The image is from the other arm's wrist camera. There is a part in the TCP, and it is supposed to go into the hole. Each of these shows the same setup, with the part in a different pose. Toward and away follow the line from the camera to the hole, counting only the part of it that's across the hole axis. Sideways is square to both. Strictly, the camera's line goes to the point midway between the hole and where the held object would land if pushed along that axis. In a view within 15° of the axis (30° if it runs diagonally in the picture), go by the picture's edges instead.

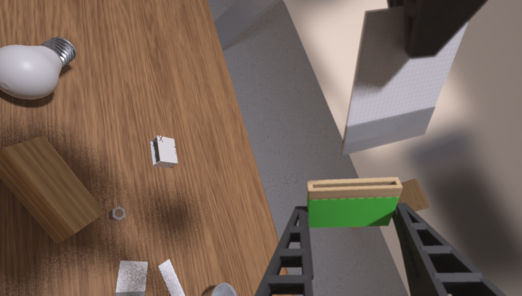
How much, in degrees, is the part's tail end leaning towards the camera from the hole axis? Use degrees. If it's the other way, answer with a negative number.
-3
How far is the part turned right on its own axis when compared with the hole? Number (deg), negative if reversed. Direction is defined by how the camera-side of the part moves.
20
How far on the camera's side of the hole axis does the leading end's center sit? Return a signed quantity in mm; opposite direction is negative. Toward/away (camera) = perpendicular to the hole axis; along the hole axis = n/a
1.2
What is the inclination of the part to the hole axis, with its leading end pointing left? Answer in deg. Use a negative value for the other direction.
1
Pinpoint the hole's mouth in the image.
(353, 184)

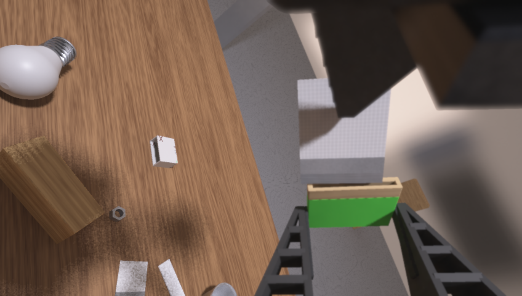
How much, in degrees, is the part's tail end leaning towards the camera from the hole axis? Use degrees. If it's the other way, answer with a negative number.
-18
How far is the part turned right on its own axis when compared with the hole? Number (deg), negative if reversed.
-3
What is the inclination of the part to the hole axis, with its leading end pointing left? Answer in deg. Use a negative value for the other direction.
-6
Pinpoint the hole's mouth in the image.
(353, 184)
